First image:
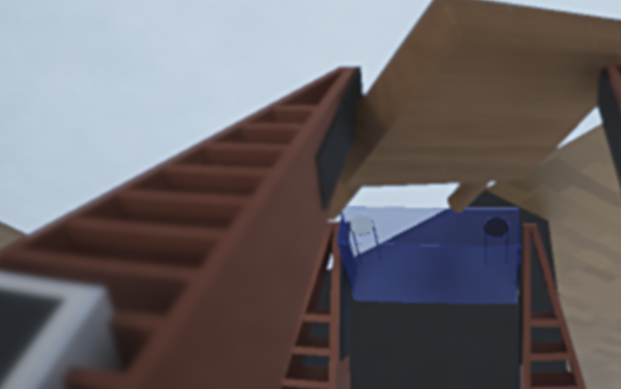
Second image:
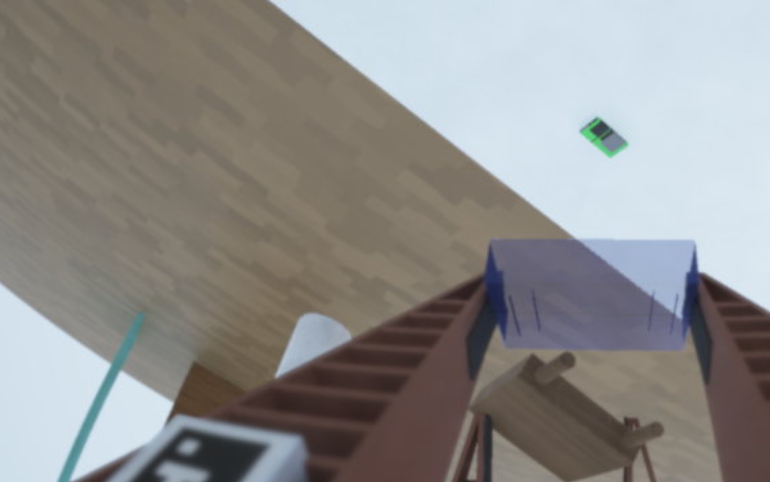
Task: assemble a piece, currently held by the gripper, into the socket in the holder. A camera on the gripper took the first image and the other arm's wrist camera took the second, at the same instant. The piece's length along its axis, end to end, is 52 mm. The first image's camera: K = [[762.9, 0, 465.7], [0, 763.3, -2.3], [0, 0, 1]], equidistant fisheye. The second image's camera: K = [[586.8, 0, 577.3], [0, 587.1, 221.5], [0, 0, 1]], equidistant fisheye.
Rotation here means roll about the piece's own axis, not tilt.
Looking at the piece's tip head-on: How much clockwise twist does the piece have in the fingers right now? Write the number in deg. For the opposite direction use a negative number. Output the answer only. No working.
27
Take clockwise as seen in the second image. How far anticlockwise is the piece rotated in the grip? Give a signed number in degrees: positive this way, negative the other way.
-27
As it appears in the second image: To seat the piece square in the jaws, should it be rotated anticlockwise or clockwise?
Anticlockwise
